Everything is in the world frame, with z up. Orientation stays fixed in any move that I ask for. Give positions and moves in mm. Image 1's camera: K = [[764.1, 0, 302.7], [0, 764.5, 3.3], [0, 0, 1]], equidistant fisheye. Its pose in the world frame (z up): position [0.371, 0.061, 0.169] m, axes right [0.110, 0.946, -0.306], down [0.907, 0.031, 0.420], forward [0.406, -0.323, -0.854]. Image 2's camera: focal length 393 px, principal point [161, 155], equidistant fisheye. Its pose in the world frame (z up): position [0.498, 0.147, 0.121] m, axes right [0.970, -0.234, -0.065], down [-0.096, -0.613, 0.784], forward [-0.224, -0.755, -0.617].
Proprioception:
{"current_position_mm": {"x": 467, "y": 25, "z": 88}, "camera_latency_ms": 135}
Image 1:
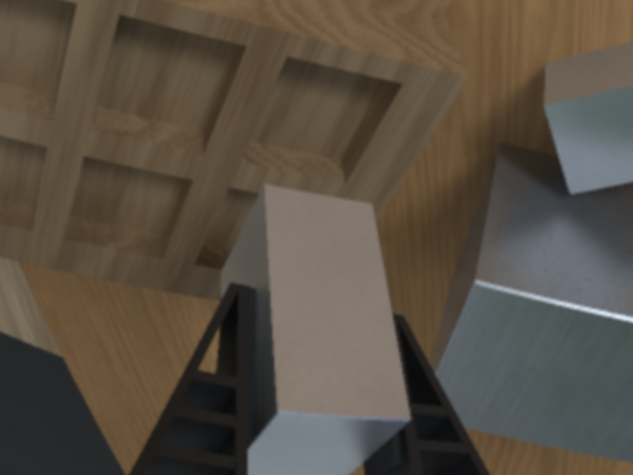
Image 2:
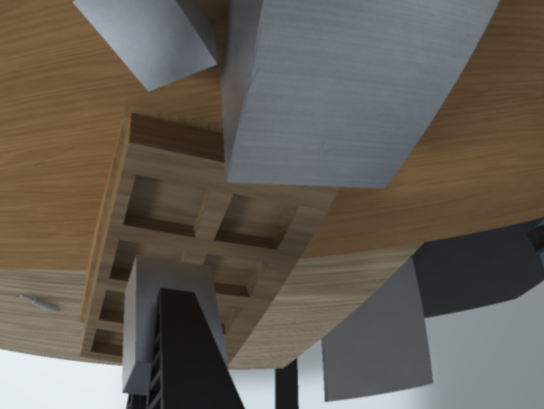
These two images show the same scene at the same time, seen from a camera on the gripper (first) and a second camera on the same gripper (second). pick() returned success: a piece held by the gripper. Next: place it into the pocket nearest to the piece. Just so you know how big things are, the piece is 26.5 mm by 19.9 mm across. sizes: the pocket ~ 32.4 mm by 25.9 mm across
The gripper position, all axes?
{"x": 467, "y": 25, "z": 88}
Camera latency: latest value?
135 ms
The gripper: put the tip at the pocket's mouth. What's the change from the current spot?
{"x": -3, "y": -5, "z": -33}
